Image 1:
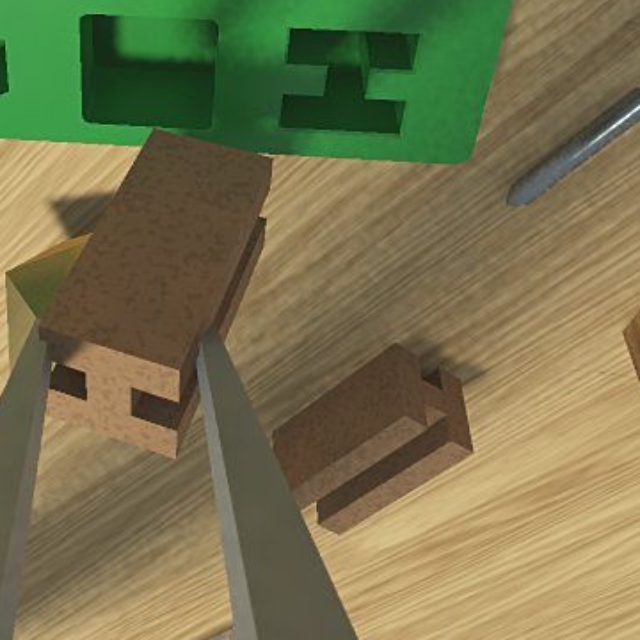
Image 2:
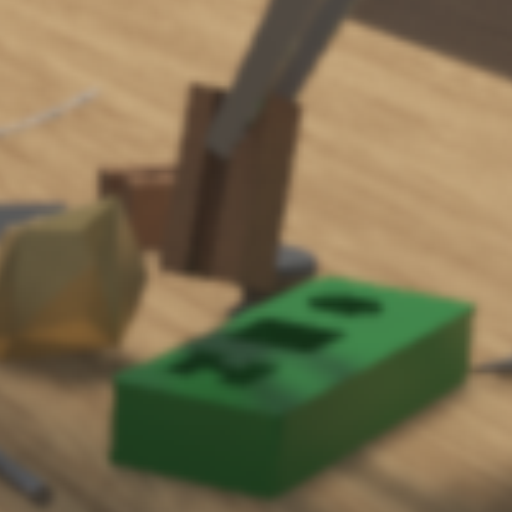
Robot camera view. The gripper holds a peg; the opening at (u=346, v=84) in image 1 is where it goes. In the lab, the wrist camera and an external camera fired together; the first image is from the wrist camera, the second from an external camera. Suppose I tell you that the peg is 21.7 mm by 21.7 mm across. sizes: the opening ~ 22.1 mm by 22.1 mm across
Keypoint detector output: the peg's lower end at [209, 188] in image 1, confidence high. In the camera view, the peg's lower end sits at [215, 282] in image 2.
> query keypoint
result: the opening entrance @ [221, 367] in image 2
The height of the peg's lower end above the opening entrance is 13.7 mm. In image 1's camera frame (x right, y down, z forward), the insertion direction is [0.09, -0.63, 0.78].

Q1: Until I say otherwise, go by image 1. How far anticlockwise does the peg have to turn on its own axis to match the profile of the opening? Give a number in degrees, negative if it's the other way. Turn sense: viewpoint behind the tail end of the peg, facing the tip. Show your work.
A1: Across its tip, its midline runs from [152, 173] to [268, 204]
Matched to the opening, that would run from [152, 173] to [268, 204]
So it's rolled about 0°
Answer: 0
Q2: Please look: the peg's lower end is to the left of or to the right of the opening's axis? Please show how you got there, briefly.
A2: Tip at [209, 188], opening at [346, 84]
Gap along the axis ≈ 13.7 mm
Pushed straight in, it lands at [211, 140]
Its miss has a component of 136.4 px to the left
Scale that way ≈ 5.51 px/mm
Offset = 136.4 / 5.51 = 24.8 mm
Answer: left
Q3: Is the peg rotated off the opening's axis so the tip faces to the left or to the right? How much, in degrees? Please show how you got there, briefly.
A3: Tip at [209, 188]
30 mm back along its center line: [150, 309]
If it were straight, that would be at [204, 315]
The difference has a component of 54.1 px to the left
At about 6.29 px/mm, that's 54.1 / 6.29 = 8.6 mm
Its tail end leans asin(8.6 / 30) = 17° that way, so its tip points to the right
Answer: 17 degrees right
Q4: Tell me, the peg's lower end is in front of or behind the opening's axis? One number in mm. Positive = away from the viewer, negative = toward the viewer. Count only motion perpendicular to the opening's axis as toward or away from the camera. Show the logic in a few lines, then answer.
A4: Image 1: tip at [209, 188], opening at [346, 84]
Image 2: tip at [215, 282], opening at [221, 367]
Let g be the gap along the axis, d the offset away from image 1's camera, and s the offset to the right in image 1
s ≈ -24.8 mm
In image 1 it looks 15.6 mm out along the axis: 0.6 g + 0.8 d + 0.08 s = 15.6
In image 2 it looks 21.0 mm out along the axis: 0.96 g + 0.1 d - 0.27 s = 21.0
Solving: g = 13.7 mm, d = 11.7 mm
Answer: 11.7
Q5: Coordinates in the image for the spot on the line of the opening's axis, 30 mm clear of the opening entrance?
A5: [359, 197]
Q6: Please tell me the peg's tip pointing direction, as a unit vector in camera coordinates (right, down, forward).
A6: [0.37, -0.61, 0.70]
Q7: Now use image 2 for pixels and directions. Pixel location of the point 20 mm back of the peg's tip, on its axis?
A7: [228, 202]
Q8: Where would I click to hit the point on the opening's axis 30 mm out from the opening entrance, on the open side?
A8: [229, 246]
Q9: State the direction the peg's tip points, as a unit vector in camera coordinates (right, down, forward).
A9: [-0.17, 0.99, 0.00]
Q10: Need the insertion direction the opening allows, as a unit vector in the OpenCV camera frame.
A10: [-0.07, 0.96, 0.27]
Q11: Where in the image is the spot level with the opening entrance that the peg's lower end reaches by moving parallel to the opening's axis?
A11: [211, 335]
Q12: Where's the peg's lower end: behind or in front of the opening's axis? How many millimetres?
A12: 27.4 mm behind
